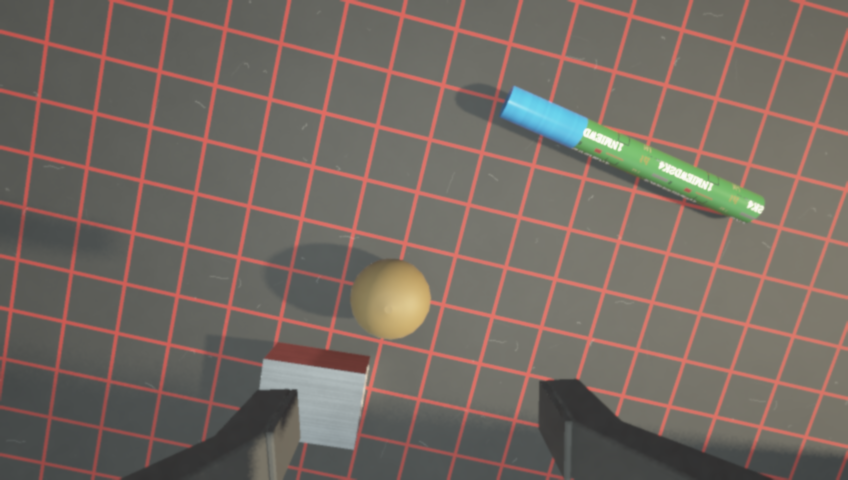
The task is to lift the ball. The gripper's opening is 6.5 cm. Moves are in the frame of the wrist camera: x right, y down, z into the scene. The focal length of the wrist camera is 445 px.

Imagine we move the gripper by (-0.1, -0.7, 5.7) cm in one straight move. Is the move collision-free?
Yes.
